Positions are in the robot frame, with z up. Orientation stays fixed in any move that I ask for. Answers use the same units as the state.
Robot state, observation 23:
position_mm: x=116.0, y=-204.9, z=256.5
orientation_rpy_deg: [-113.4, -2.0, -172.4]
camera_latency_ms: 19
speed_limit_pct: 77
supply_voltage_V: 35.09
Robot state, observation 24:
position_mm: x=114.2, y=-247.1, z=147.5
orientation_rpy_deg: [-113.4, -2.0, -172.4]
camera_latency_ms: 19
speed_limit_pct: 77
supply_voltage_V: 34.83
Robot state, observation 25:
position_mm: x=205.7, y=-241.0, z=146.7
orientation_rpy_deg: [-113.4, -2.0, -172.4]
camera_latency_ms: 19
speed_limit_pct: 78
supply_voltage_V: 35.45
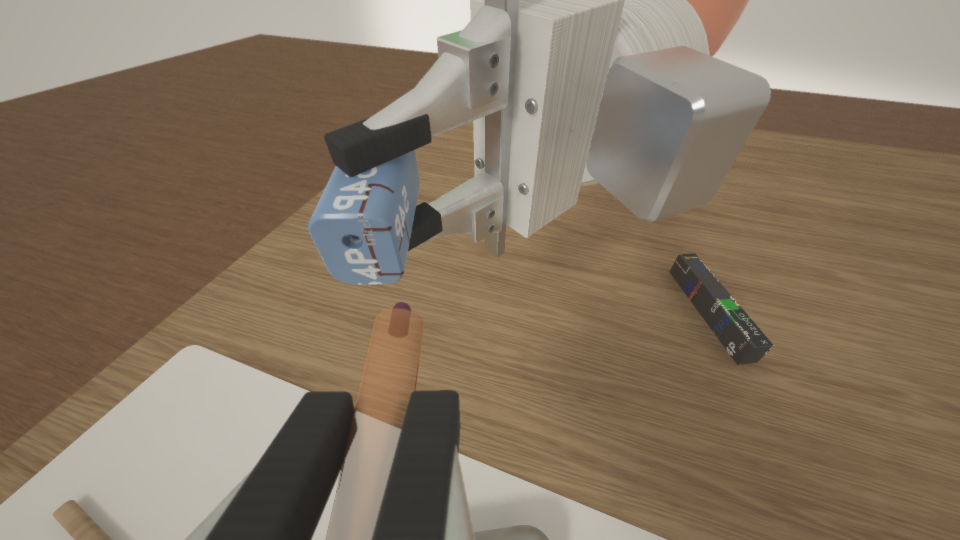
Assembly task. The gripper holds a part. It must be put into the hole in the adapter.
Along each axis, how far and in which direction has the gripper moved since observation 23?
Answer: x=89.7, y=-36.1, z=-109.8

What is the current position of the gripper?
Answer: x=205.7, y=-241.0, z=146.7
